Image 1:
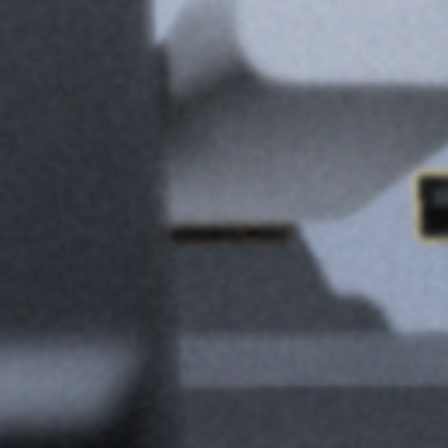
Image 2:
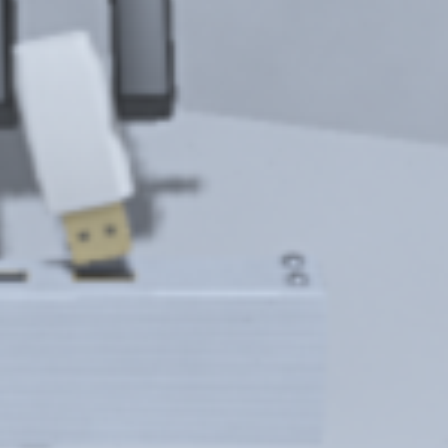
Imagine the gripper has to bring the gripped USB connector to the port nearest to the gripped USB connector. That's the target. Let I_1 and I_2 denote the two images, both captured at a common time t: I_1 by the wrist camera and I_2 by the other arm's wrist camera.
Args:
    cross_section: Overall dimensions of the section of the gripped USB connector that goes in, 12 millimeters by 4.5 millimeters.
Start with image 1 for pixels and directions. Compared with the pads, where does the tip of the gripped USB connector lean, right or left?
left
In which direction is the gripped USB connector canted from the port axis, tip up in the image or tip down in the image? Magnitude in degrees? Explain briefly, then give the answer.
Tip at [204, 196]
30 mm back along its center line: [304, 91]
If it were straight, that would be at [204, 99]
The difference has a component of 9.7 px up in the image
At about 17.1 px/mm, that's 9.7 / 17.1 = 0.6 mm
Its tail end leans asin(0.6 / 30) = 1° that way, so its tip points down in the image
=> down, 1°
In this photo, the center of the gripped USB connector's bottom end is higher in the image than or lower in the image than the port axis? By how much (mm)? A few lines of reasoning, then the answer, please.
Tip at [204, 196], port at [204, 208]
Gap along the axis ≈ 4.6 mm
Pushed straight in, it lands at [204, 208]
Its miss has a component of 0.1 px down in the image
Scale that way ≈ 13.72 px/mm
Offset = 0.1 / 13.72 = 0.0 mm
=> 0.0 mm
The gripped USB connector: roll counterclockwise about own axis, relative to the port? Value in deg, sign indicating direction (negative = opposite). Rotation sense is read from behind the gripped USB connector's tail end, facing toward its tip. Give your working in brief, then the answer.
Across its tip, its midline runs from [202, 165] to [205, 228]
Matched to the port, that would run from [203, 165] to [204, 228]
So it's rolled about 2° counterclockwise
=> 2
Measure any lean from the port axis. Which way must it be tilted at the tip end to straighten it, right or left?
right
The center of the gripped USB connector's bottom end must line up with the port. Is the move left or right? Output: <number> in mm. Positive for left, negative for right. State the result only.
0.0
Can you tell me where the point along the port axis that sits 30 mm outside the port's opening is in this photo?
[204, 117]
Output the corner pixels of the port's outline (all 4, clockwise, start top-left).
[120, 176], [287, 175], [289, 240], [120, 241]
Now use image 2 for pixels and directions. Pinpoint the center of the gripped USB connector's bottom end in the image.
[103, 254]
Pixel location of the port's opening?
[104, 276]
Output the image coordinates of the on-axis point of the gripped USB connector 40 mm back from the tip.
[56, 65]
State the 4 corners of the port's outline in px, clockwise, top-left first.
[74, 271], [134, 271], [134, 280], [72, 281]
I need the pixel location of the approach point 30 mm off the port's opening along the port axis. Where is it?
[99, 133]
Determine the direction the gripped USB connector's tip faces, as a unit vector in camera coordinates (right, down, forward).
[0.22, 0.91, 0.35]
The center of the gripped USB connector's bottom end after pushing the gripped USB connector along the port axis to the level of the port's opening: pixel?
[104, 276]
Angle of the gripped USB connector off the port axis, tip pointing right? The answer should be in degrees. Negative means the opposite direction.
11
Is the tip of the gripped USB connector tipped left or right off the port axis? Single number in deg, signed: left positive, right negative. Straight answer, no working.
-11
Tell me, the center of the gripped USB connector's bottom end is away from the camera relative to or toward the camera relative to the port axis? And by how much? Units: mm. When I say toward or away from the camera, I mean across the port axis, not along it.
0.0 mm
